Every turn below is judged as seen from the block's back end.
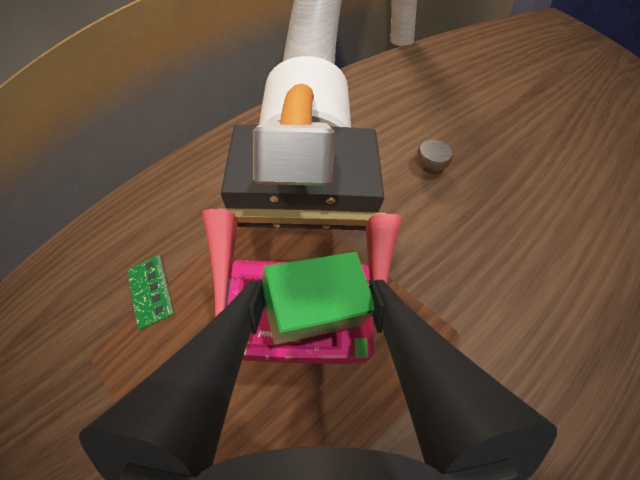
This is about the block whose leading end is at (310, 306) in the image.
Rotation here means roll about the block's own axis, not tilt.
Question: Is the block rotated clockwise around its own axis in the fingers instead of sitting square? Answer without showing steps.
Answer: no

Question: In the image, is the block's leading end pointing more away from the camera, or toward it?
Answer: away

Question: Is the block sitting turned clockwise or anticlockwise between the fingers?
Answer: anticlockwise
